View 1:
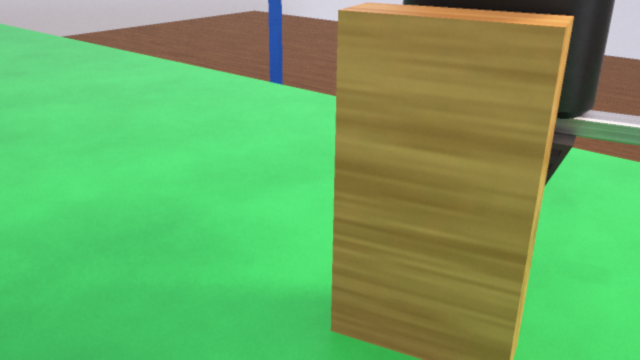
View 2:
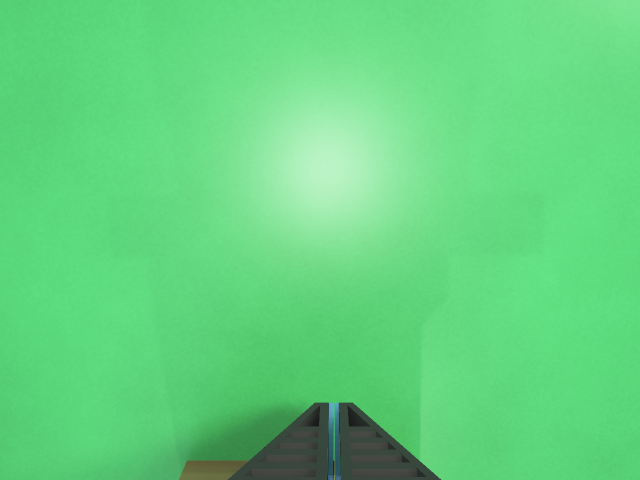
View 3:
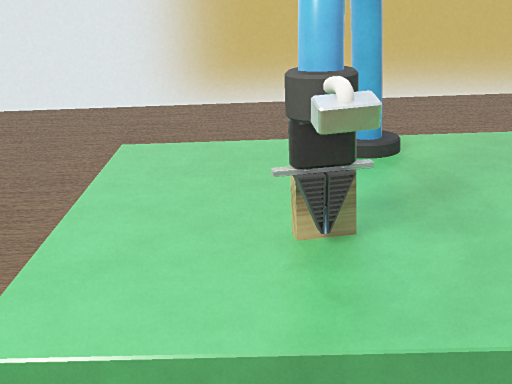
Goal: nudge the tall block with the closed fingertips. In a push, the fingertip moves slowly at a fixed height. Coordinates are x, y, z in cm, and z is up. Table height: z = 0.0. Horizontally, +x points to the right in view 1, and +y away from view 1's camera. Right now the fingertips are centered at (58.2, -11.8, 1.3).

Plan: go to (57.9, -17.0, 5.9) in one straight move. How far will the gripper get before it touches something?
About 0.3 cm
